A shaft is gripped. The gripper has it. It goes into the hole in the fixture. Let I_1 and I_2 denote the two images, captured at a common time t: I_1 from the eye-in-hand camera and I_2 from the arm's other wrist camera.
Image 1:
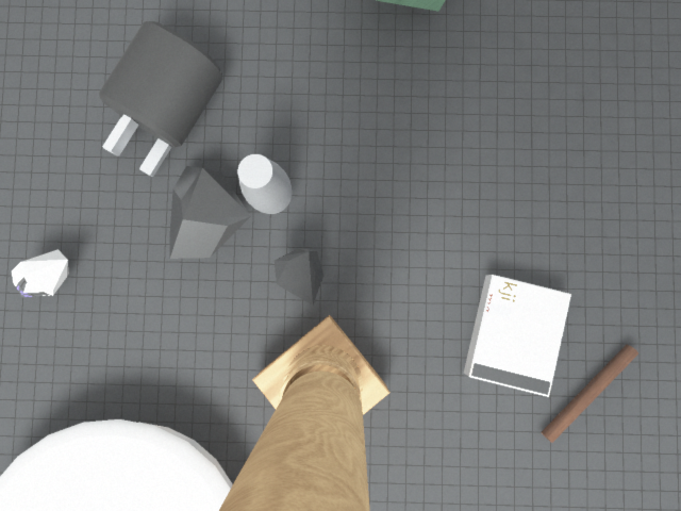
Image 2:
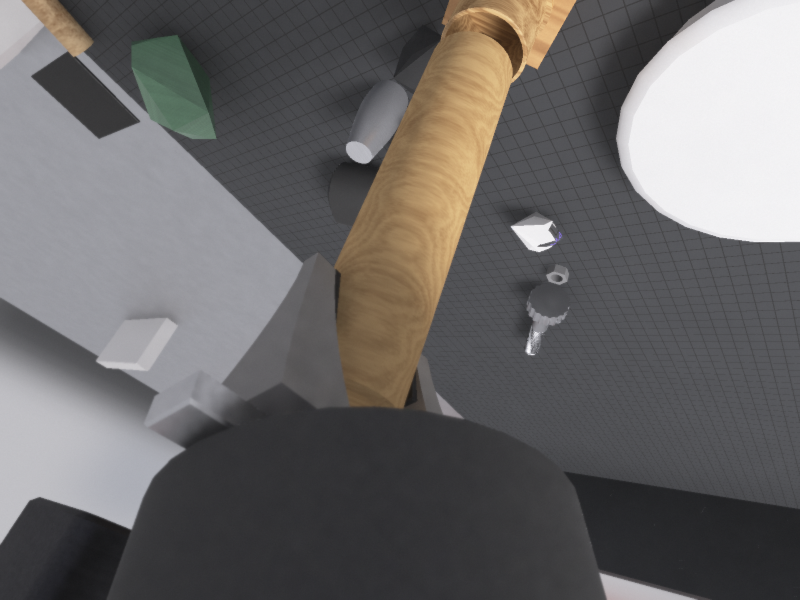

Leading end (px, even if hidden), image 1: (321, 410)
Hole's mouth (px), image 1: (319, 403)
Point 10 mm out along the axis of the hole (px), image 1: (318, 410)
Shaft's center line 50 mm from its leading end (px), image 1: (308, 469)
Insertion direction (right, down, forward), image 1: [0.01, 0.06, 1.00]
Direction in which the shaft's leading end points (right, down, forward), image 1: [0.03, 0.03, 1.00]
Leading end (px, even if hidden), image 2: (472, 67)
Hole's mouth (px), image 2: (482, 52)
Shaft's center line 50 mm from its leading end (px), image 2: (432, 167)
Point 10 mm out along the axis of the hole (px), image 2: (474, 68)
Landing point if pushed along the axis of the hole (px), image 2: (480, 49)
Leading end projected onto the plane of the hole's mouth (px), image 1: (322, 403)

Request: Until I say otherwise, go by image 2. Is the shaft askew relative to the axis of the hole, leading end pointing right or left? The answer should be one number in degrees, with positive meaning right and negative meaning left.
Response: -2.4

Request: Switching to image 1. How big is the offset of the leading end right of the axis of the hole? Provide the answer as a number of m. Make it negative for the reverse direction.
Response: 0.0012

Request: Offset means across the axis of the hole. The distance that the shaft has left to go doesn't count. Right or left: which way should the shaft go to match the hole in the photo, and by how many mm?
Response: Left, 1.2 mm
